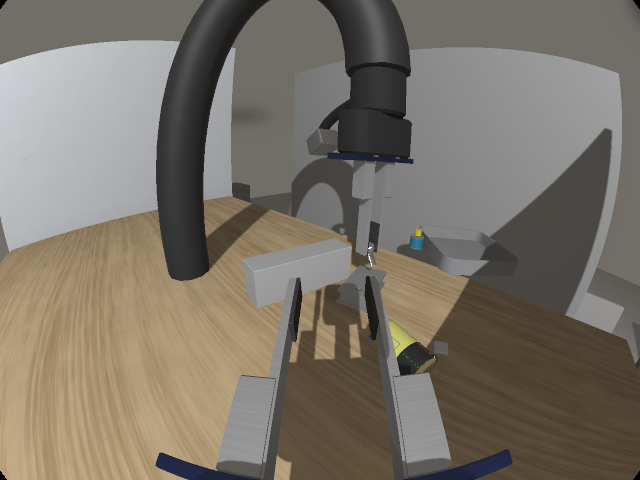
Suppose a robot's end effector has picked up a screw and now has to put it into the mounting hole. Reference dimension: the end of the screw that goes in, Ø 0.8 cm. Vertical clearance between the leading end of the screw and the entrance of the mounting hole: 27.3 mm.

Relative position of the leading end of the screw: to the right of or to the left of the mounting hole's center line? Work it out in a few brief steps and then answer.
Tip at [373, 264], mounting hole at [358, 289]
Gap along the axis ≈ 27.3 mm
Pushed straight in, it lands at [370, 283]
Its miss has a component of 10.9 px to the right
Scale that way ≈ 0.81 px/mm
Offset = 10.9 / 0.81 = 13.5 mm
=> Right

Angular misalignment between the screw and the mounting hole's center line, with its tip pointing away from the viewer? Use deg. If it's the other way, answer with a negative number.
16
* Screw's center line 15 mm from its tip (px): [370, 255]
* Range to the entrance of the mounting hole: 29.9 cm
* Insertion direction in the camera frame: [-0.04, 0.93, 0.36]
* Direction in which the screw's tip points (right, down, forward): [0.34, 0.80, 0.50]
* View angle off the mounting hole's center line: 58°
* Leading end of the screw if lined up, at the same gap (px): [361, 269]
